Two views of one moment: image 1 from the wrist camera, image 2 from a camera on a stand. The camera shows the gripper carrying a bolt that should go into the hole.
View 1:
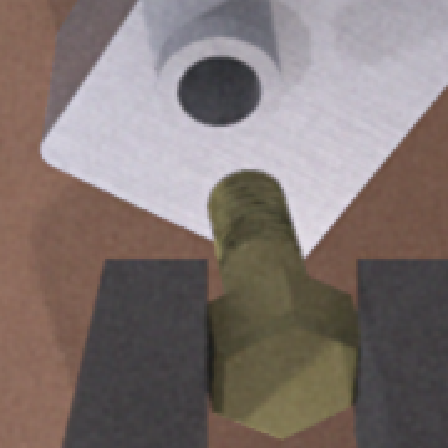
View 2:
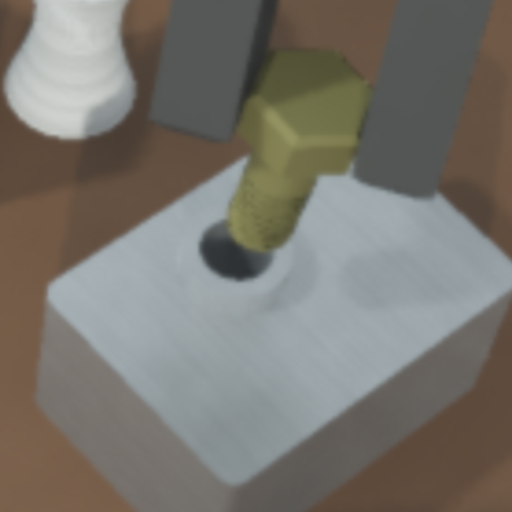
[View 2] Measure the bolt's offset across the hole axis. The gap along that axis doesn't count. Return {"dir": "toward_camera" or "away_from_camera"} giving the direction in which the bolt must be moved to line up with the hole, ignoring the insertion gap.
{"dir": "away_from_camera"}
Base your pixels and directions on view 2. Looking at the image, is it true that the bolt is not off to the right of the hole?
No
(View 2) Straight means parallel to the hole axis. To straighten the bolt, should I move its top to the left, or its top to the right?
Top to the left
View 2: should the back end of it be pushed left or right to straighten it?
left
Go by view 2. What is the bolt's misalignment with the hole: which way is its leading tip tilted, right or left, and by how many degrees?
Left, 5.7 degrees
